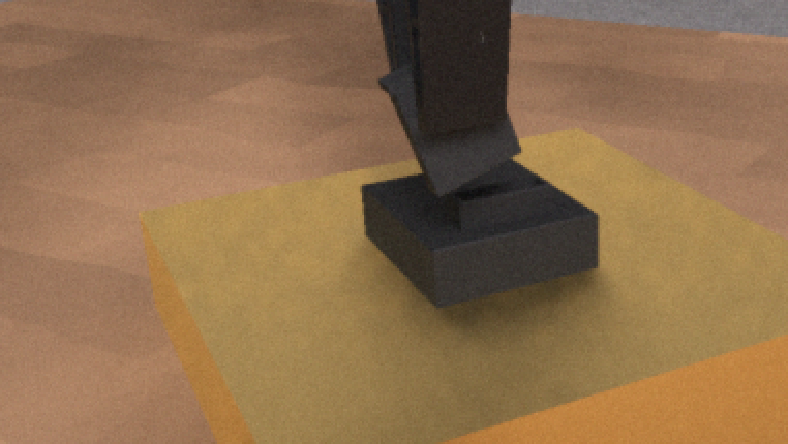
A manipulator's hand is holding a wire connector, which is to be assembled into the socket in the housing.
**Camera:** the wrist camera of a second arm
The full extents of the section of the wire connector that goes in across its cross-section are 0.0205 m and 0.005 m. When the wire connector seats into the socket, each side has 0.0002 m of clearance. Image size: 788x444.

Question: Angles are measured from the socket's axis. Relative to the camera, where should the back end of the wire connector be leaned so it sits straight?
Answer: Away from the camera
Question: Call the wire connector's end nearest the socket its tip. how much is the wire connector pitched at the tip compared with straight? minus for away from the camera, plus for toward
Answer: -8.3°
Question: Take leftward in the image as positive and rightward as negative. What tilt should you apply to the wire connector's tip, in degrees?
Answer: 16.6°
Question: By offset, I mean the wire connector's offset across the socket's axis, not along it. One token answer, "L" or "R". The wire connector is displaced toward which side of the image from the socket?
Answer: L
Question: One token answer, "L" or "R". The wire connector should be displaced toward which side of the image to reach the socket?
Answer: R
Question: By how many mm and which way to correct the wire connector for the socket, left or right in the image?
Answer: 5 mm right
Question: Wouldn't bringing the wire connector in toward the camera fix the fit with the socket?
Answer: No
